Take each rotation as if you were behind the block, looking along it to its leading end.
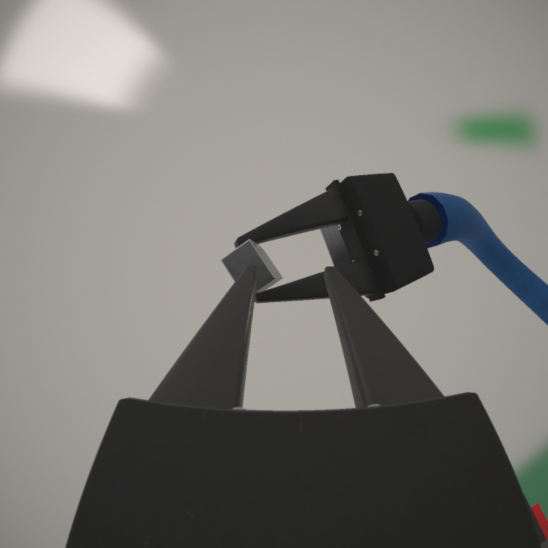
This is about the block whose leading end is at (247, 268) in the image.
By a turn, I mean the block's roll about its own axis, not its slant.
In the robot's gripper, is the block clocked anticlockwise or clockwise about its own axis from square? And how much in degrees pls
14° clockwise
